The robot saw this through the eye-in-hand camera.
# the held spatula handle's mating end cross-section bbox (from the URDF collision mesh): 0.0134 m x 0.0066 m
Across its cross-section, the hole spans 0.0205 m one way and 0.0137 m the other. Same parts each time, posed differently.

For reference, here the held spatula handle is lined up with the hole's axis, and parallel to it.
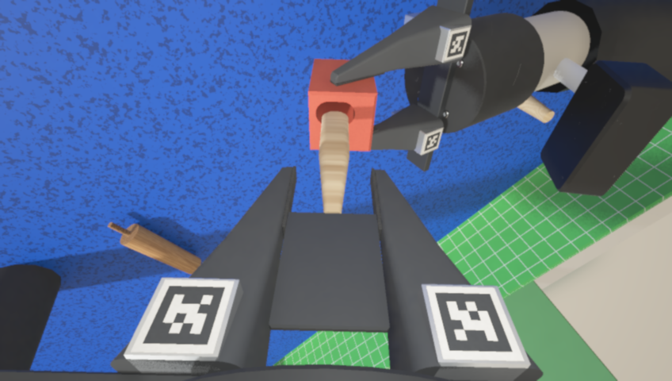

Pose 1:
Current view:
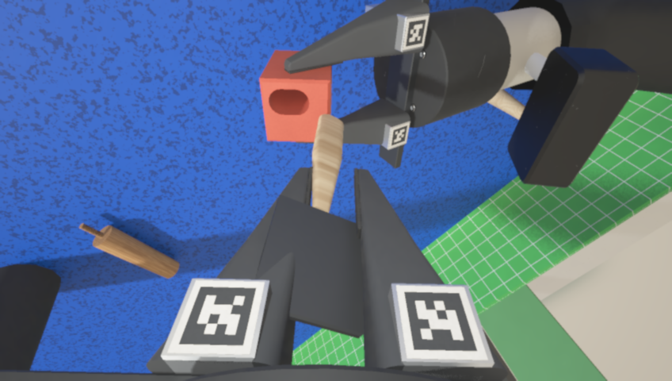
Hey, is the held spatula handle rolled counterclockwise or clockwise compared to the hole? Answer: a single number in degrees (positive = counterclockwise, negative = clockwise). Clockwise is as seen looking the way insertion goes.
-24

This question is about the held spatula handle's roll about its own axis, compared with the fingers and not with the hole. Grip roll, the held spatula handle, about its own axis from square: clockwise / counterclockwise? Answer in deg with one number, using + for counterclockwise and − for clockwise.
-24

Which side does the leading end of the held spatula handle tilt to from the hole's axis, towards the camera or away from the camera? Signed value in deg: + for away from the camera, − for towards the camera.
1

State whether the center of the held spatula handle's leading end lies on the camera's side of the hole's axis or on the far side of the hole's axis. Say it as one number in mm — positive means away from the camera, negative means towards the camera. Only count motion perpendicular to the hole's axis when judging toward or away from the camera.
4.5
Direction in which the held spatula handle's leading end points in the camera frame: [0.04, -0.62, 0.78]

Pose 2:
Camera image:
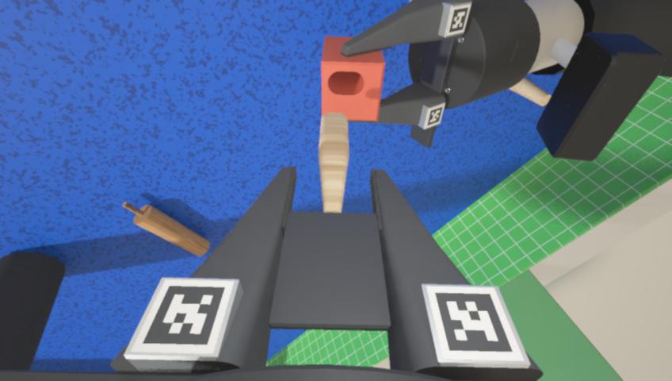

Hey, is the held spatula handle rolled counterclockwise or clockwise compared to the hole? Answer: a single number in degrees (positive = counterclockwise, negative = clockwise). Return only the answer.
0

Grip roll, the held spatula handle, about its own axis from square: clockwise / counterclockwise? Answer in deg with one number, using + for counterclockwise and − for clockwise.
0

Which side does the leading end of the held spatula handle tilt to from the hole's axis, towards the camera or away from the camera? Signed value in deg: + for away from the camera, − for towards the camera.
1

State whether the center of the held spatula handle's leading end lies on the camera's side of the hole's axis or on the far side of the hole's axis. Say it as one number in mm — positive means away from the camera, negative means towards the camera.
7.1
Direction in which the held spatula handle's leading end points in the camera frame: [0.01, -0.65, 0.76]

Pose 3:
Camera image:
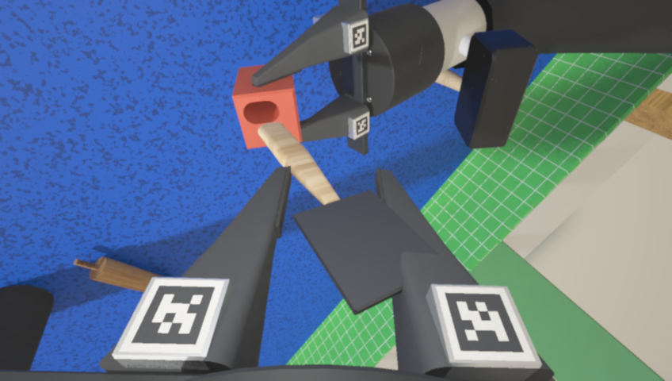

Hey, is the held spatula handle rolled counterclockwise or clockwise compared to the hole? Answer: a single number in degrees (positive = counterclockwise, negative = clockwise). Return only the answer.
-5

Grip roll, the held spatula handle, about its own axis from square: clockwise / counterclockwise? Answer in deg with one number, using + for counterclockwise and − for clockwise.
2

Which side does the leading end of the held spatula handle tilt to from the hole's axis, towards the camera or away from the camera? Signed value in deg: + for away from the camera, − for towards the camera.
7

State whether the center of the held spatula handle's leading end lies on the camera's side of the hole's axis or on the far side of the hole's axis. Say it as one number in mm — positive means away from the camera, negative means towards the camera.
-4.6
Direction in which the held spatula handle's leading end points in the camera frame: [-0.47, -0.52, 0.71]

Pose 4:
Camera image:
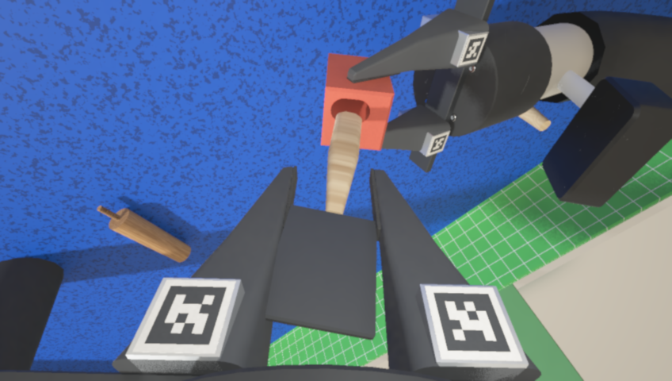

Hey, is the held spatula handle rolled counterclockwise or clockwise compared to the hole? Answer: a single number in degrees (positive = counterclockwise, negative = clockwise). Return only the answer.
-4

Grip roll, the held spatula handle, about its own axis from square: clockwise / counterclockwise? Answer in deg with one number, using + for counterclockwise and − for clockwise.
-8

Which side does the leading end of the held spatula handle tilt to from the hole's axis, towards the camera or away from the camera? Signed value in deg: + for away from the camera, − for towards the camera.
2

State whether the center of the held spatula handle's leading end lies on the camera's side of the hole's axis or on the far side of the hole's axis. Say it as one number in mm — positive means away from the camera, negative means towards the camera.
1.6
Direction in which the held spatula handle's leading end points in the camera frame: [0.11, -0.66, 0.75]

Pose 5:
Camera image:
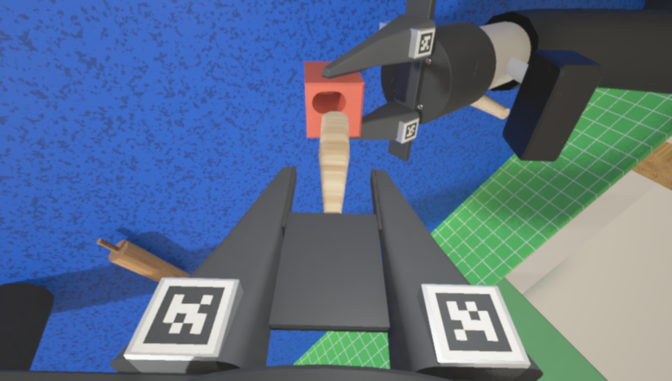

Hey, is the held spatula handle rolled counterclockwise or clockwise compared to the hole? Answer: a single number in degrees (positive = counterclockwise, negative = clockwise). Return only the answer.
0

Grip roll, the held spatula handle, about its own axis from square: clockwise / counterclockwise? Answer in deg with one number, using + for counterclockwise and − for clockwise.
0

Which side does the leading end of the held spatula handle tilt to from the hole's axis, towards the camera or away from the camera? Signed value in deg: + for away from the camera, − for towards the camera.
-3

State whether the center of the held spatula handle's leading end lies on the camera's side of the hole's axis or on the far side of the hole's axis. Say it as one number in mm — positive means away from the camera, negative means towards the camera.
-3.9
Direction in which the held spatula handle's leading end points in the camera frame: [0.01, -0.66, 0.75]

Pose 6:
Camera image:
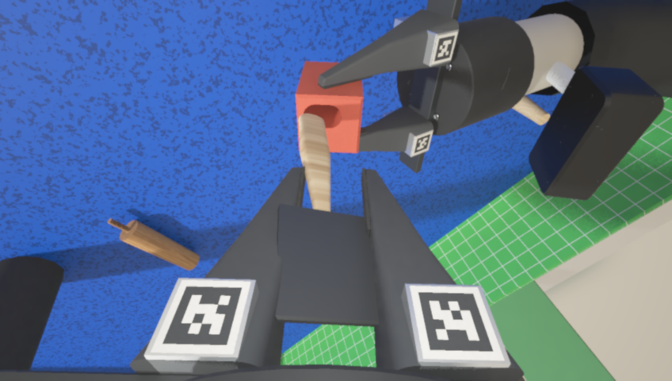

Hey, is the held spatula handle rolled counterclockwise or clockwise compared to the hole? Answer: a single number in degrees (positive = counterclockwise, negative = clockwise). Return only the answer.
-16

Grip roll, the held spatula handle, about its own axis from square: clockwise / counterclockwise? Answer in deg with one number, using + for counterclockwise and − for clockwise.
-16

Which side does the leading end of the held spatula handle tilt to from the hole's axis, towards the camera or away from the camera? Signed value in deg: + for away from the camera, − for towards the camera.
4

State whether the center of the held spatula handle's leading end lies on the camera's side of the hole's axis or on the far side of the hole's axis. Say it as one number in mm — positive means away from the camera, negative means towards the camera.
-0.1
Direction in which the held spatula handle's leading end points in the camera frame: [-0.11, -0.63, 0.77]
